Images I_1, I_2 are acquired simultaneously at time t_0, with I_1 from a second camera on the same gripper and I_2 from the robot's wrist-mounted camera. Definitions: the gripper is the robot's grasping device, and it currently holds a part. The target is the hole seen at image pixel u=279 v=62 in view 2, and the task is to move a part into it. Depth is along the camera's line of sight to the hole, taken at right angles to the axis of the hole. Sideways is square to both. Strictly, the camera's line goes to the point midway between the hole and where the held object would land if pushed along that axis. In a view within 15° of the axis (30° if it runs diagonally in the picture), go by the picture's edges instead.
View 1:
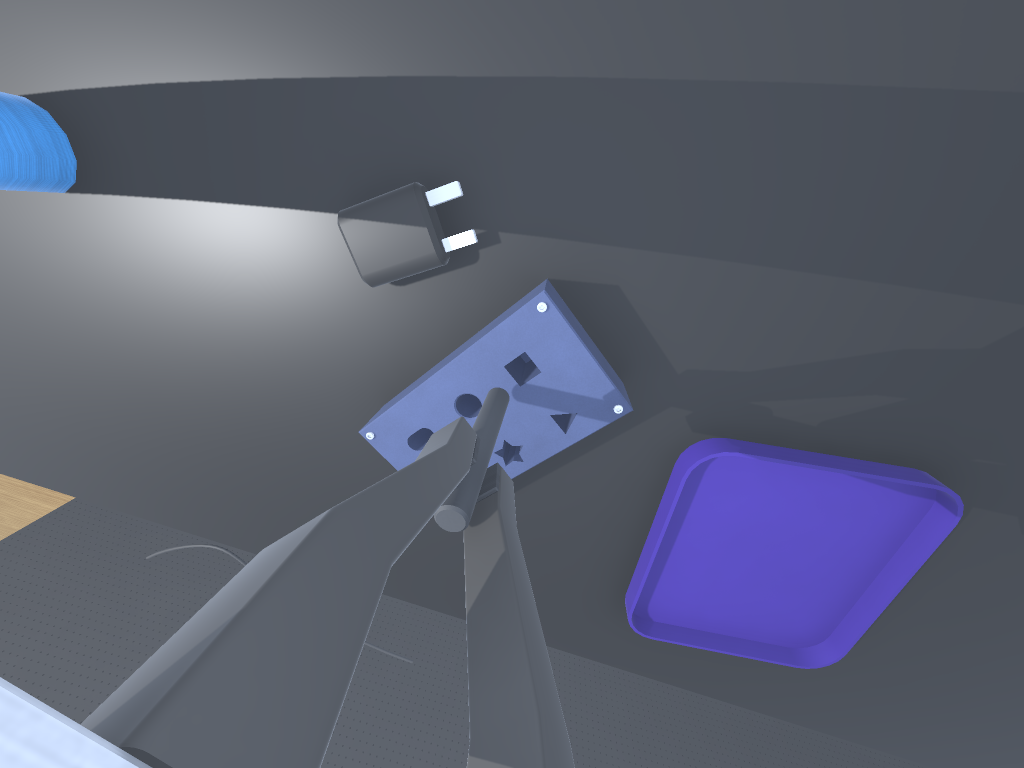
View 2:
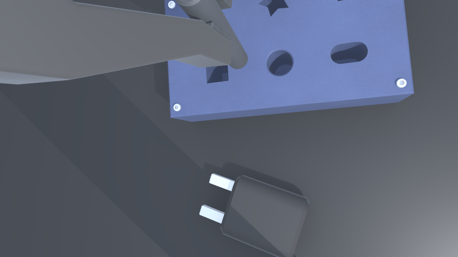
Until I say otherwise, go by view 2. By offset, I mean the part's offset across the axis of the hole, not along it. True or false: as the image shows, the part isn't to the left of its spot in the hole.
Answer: False

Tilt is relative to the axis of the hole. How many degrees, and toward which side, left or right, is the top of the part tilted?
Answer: 3 degrees, right

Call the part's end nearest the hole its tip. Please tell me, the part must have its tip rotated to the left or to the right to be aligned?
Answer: To the right.

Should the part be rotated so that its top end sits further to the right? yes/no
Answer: no
